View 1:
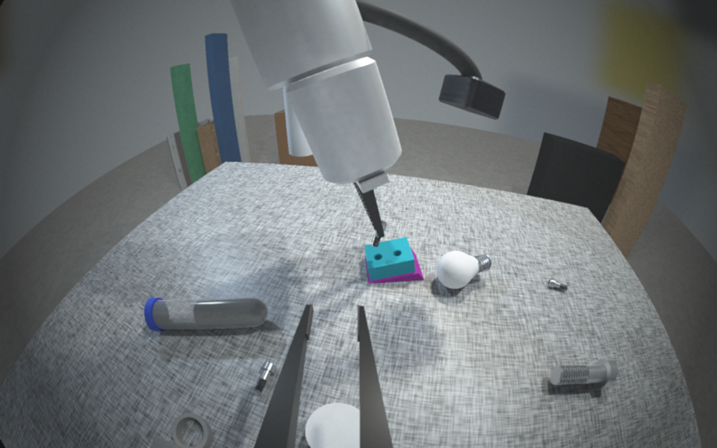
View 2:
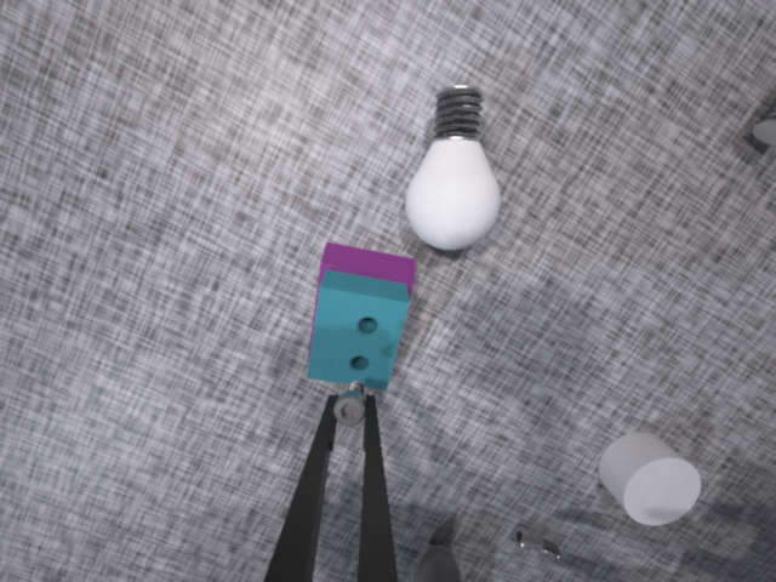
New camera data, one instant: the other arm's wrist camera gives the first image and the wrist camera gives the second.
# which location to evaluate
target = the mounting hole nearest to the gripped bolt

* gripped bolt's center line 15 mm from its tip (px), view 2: [352, 402]
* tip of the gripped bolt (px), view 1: [375, 245]
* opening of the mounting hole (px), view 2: [360, 364]
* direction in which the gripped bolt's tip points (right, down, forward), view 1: [-0.24, 0.86, 0.45]
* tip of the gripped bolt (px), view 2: [356, 389]
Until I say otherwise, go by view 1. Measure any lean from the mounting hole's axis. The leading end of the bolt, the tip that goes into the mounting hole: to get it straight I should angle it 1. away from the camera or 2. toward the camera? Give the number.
1
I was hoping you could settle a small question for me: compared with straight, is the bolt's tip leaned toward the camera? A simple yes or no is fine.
Yes
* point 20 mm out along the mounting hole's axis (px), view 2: [356, 401]
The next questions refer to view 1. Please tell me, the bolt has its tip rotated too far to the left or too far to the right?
Too far to the left.
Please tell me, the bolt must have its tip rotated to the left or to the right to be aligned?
To the right.
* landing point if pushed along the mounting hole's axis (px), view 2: [359, 365]
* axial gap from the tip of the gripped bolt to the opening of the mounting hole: 0.0137 m
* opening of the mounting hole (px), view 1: [378, 256]
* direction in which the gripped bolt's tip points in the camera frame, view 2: [0.00, 0.03, 1.00]
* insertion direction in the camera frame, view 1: [0.19, 0.80, 0.57]
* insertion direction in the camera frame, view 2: [-0.01, -0.41, 0.91]
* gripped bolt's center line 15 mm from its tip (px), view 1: [379, 231]
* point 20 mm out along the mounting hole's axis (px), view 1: [374, 240]
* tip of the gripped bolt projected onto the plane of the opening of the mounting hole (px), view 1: [377, 256]
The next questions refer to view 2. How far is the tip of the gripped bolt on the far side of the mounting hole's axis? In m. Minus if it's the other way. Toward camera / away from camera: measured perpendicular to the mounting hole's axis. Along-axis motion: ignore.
0.0004
